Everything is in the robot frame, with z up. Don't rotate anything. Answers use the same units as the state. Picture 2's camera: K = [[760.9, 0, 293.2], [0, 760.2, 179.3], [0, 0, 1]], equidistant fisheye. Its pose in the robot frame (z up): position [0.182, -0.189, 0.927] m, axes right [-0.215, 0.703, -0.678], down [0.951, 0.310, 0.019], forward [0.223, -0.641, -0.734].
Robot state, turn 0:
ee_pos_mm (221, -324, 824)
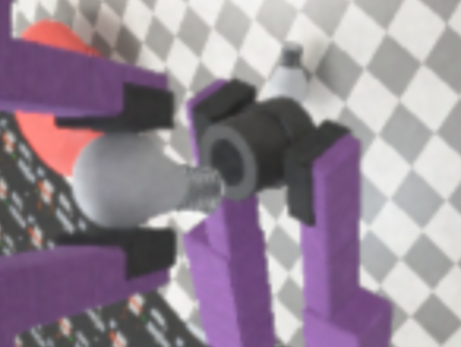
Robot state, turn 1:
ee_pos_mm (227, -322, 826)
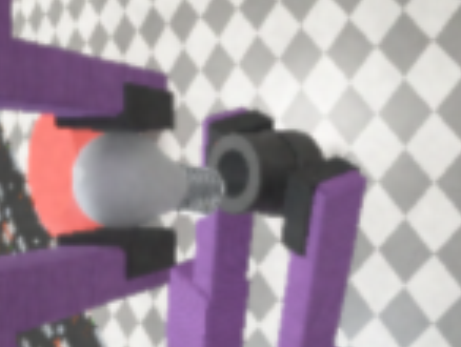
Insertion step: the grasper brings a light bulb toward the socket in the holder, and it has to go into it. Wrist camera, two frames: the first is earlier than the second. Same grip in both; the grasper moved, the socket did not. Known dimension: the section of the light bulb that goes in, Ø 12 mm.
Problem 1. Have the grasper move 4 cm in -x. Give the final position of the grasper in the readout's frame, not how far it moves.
(187, -322, 826)
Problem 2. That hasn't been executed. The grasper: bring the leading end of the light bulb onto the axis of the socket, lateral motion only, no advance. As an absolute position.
(224, -326, 826)
